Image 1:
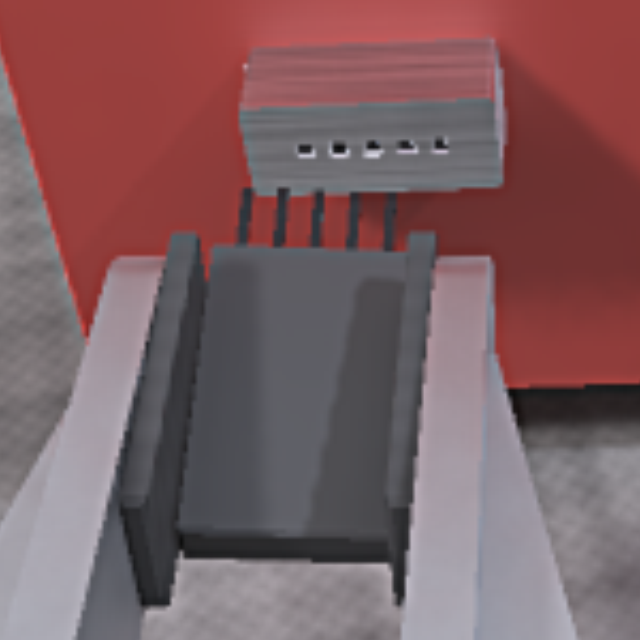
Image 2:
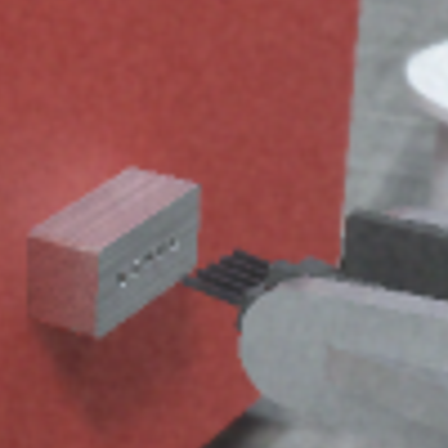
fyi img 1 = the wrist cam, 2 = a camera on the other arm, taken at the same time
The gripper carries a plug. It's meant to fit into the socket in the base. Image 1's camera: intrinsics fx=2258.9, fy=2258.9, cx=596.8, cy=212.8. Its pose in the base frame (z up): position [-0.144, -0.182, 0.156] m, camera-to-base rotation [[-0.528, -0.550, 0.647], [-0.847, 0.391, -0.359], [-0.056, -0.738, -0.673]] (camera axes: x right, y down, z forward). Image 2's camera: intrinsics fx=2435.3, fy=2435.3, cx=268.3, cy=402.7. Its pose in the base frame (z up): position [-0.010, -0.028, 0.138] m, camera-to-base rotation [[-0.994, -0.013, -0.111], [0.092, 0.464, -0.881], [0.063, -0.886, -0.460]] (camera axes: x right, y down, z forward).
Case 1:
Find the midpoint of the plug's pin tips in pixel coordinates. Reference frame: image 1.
(319, 193)

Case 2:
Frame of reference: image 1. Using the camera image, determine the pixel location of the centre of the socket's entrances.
(372, 148)

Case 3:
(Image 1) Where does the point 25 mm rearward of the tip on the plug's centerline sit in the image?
(293, 490)

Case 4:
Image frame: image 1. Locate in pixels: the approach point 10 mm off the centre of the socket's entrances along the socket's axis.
(361, 240)

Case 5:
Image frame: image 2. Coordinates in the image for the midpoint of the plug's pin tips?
(209, 265)

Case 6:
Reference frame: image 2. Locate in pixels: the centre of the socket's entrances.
(149, 259)

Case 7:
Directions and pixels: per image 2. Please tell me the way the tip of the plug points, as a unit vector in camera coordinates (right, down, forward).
[-0.88, -0.37, 0.30]

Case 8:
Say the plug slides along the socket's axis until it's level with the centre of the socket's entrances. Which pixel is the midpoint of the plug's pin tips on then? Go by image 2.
(135, 245)

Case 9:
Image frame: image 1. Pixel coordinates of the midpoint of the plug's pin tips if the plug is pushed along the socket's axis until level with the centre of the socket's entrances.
(329, 125)

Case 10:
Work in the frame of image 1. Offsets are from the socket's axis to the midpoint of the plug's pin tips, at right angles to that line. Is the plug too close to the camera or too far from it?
Too close

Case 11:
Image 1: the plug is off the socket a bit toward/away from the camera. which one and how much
toward, 2 mm

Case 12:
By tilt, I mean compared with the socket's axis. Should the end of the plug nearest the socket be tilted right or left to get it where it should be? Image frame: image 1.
right

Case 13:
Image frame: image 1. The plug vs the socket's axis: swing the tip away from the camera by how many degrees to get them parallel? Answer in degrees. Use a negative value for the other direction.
8

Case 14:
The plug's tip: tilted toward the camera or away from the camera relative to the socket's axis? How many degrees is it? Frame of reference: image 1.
toward, 8°

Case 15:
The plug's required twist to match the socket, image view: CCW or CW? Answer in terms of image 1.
CCW

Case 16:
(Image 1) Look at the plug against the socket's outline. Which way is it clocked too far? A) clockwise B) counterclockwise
A

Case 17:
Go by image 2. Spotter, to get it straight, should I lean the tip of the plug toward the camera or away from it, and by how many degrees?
Away from the camera, 4°

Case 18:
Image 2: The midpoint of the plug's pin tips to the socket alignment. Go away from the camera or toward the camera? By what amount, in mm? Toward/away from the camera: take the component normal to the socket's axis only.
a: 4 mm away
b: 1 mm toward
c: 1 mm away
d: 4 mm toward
a

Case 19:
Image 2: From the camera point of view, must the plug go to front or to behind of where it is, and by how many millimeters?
To behind, 4 mm
